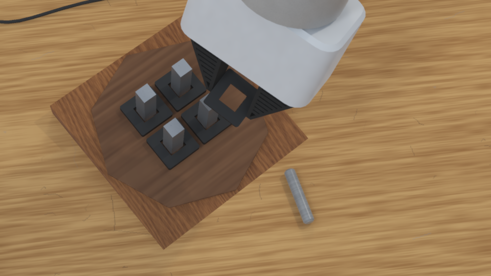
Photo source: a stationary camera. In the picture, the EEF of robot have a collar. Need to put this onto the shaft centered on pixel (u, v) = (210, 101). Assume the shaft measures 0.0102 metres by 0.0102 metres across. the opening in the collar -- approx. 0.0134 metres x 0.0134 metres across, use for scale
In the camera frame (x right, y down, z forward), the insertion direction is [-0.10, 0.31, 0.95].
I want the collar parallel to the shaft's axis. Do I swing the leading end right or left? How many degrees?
Right, 6.0 degrees
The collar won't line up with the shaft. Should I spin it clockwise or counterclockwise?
Spin it 15.5° clockwise.
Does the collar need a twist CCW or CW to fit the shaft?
It needs a 15.5° twist CW.
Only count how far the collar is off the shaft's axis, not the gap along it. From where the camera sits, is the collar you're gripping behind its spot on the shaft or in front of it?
In front
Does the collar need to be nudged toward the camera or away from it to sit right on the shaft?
Away from it
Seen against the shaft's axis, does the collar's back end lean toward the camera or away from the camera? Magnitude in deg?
Toward, 16.3 degrees
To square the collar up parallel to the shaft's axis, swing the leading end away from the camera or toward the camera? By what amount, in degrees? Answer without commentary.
Toward, 16.3 degrees
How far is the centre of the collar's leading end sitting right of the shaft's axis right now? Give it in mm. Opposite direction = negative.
14.1
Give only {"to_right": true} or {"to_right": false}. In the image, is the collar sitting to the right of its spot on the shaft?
{"to_right": true}
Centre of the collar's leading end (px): (232, 98)
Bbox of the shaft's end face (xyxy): [199, 91, 220, 111]
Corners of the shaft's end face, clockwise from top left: (199, 100), (211, 91), (220, 102), (208, 111)
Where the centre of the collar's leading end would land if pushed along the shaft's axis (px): (228, 114)
